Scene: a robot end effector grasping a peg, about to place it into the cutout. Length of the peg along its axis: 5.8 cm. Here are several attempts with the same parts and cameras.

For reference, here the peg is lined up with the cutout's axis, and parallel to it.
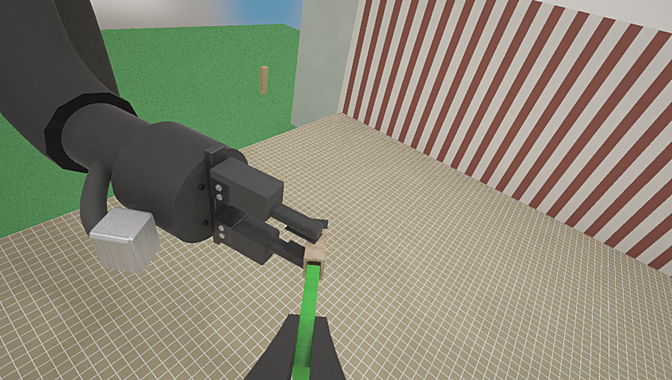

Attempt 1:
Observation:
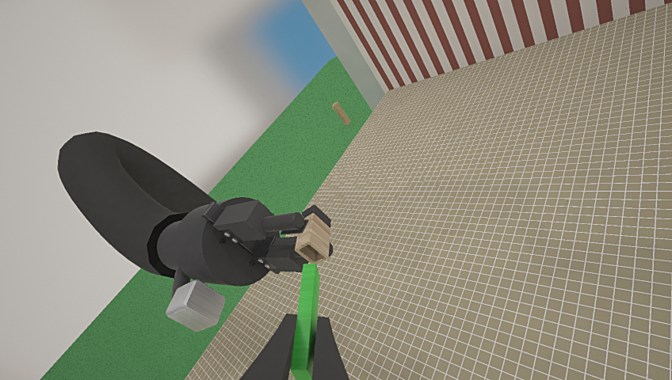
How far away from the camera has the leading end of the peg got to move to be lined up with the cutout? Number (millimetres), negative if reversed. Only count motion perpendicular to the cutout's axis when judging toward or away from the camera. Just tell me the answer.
-1.3
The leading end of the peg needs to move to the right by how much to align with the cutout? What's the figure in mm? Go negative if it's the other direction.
-1.4
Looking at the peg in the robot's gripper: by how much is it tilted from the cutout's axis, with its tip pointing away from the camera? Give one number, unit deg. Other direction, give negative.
-3.6
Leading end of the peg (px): (311, 270)
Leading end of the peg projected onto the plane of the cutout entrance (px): (313, 255)
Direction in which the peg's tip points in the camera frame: [0.02, -0.64, 0.77]
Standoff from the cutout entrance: 12.2 mm

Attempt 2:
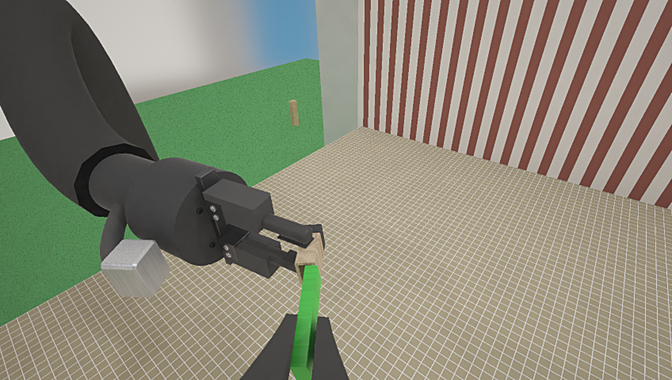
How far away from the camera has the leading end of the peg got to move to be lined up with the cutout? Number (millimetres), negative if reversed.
2.6
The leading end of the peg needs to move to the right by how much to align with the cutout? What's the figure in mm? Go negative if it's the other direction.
-3.5
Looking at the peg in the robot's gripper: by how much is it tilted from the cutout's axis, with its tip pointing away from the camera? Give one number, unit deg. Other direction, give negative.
-2.8
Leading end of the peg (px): (313, 273)
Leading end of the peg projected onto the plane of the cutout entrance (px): (313, 271)
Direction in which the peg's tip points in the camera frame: [0.04, -0.59, 0.81]
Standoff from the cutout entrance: 0.8 mm

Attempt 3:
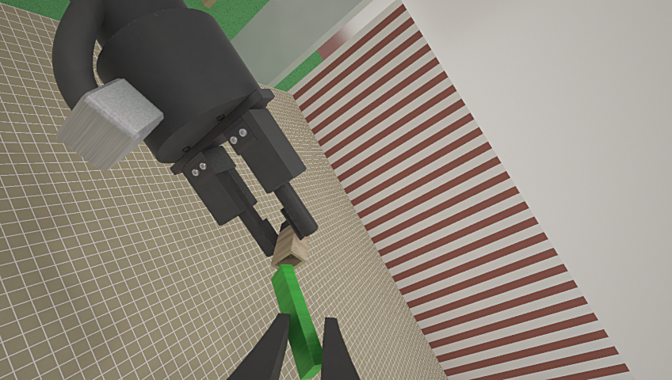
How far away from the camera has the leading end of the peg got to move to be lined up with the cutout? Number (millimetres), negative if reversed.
-4.3
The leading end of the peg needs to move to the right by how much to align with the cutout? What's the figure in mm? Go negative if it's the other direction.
2.8
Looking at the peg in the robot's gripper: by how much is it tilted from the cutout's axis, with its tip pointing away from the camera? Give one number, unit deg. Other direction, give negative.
-0.9
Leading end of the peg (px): (281, 272)
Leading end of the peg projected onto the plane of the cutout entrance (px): (282, 266)
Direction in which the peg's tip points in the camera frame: [-0.38, -0.63, 0.67]
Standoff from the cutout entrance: 4.0 mm

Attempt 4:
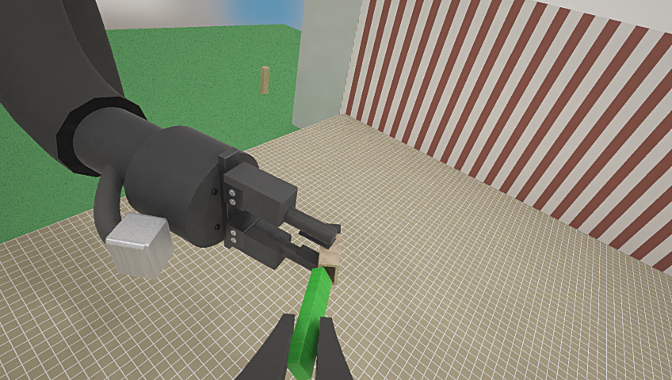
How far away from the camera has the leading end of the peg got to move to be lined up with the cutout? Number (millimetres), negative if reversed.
0.0
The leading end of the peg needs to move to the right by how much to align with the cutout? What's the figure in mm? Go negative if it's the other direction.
3.2
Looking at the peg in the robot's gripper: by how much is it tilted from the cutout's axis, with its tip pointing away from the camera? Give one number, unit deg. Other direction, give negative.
3.1
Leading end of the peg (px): (322, 275)
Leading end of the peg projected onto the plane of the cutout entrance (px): (322, 274)
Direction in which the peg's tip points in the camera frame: [0.16, -0.53, 0.83]
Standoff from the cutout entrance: 1.2 mm

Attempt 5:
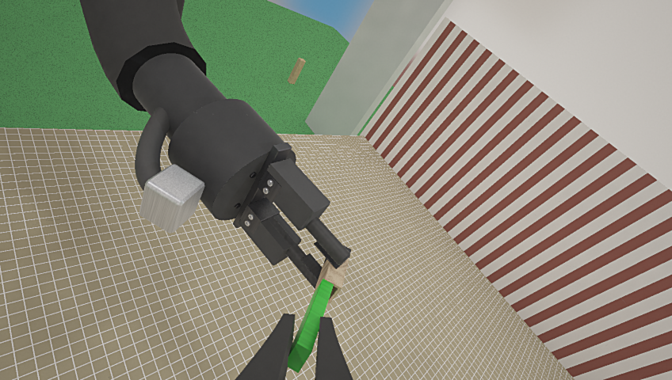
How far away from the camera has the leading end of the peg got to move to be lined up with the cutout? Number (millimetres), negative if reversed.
3.8
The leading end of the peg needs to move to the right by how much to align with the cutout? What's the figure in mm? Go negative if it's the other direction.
2.7
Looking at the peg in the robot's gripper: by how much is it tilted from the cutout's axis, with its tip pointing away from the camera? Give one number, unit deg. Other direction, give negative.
18.1
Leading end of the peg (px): (323, 289)
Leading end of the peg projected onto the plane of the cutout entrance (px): (324, 286)
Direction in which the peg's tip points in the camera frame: [0.16, -0.22, 0.96]
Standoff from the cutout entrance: 2.6 mm

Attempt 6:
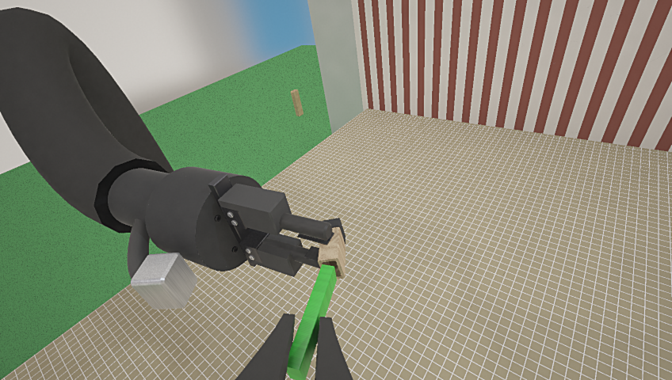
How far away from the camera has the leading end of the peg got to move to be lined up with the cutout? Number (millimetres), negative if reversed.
1.4
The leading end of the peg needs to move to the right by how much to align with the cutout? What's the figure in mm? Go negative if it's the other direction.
1.3
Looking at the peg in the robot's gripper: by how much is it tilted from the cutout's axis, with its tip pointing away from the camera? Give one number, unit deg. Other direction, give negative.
-4.9
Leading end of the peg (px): (329, 272)
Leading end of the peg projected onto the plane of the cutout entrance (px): (329, 268)
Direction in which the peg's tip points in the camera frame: [0.27, -0.62, 0.74]
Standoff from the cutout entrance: 3.5 mm

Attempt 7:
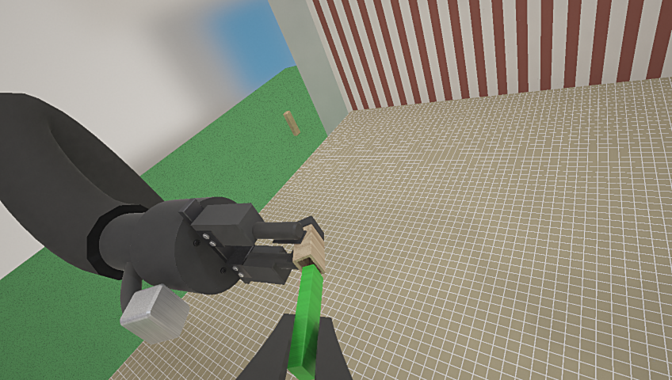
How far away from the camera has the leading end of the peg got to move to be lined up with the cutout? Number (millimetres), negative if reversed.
-3.7
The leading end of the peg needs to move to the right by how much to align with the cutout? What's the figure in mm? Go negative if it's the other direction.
-2.4
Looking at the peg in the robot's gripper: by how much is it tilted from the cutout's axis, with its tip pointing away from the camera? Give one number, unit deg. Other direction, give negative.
-2.5
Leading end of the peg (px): (313, 272)
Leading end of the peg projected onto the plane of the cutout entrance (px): (313, 271)
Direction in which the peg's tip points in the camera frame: [0.04, -0.59, 0.81]
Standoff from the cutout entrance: 1.2 mm
